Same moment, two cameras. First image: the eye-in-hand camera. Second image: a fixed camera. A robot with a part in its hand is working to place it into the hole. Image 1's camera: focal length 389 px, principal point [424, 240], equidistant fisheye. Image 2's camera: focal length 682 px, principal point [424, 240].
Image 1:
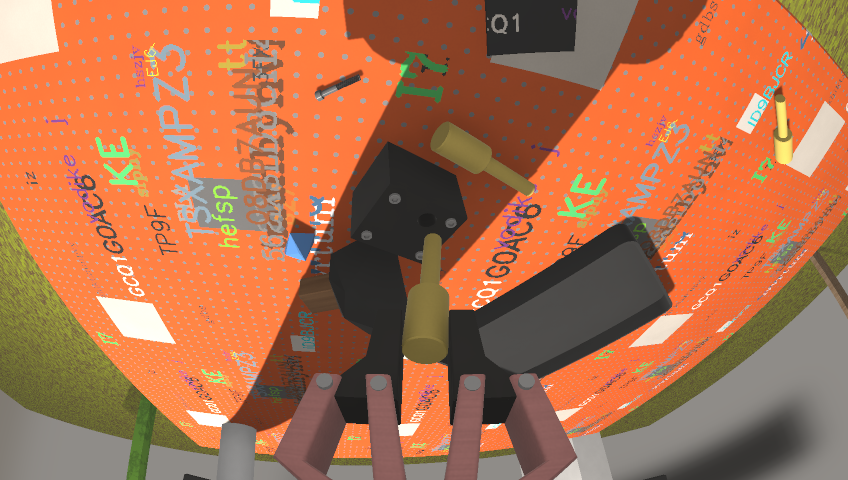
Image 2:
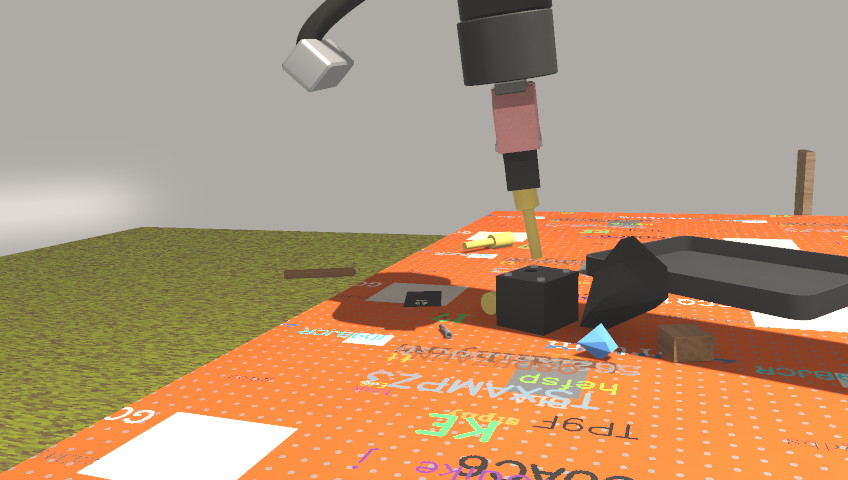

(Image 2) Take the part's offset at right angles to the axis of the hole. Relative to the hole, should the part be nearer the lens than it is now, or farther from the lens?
Nearer
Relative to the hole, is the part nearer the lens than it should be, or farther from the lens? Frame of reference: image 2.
Farther
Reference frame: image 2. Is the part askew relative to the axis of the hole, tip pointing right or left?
Right
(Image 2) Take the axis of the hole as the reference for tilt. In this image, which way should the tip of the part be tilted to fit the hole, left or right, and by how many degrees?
Left, 10 degrees
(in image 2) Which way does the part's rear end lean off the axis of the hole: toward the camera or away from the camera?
Toward
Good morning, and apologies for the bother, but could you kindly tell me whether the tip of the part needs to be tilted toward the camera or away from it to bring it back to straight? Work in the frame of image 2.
Toward
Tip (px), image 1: [432, 240]
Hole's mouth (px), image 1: [427, 220]
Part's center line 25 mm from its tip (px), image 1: [430, 279]
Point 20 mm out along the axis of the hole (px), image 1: [432, 254]
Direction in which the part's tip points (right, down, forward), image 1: [0.06, -0.60, 0.80]
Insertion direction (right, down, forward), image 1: [-0.10, -0.72, 0.69]
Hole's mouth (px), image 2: [530, 270]
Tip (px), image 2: [536, 256]
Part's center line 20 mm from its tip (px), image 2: [531, 227]
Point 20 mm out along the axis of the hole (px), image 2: [530, 240]
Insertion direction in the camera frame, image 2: [0.03, 0.98, 0.17]
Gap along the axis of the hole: 0.0088 m
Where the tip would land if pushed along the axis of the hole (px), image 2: [536, 270]
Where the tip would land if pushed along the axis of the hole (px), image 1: [430, 226]
